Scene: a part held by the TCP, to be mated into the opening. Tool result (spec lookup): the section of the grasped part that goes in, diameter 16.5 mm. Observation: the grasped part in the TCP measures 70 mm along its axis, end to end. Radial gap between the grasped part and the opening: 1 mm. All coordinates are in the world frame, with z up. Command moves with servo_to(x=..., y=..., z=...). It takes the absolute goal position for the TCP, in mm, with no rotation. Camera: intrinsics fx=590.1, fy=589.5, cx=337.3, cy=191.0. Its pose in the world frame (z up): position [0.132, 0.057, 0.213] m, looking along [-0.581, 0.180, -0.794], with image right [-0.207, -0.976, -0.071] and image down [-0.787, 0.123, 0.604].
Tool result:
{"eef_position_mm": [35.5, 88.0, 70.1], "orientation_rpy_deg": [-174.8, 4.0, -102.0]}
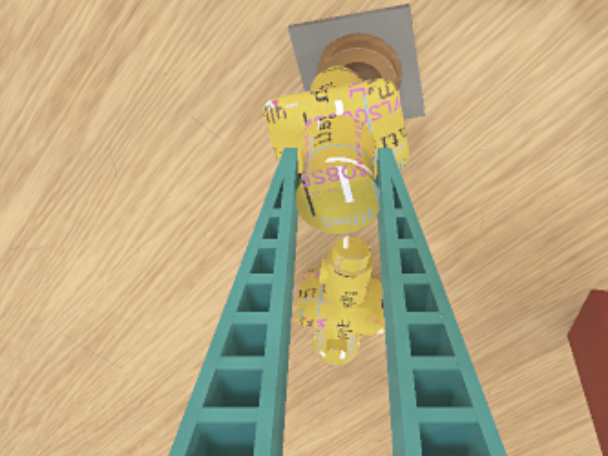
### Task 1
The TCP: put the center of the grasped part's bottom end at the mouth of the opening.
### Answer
servo_to(x=34.0, y=80.5, z=69.4)
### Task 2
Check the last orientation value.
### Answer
[-174.8, 4.0, -102.0]
